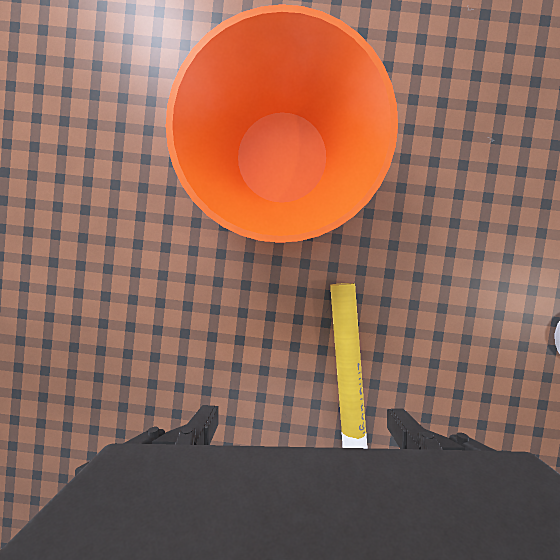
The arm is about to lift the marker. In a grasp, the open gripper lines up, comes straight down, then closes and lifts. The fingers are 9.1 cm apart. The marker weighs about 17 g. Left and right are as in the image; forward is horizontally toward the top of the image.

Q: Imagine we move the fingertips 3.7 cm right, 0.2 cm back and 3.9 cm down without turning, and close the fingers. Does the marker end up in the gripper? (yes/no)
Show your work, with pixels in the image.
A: Open fingertips: (285, 387) and (420, 390)
Their height above the table: 0.5 cm
Way in: clear.
The fingers overlap it by 1.1 cm from their tips.
Width at the pads: 1.6 cm
Once gripped, the pads press on it head-on.
Weight: about 17 g
Center of mass: (350, 388), 0.1 cm horizontally from the middle of where it's gripped
The pads can hold that.
Answer: yes
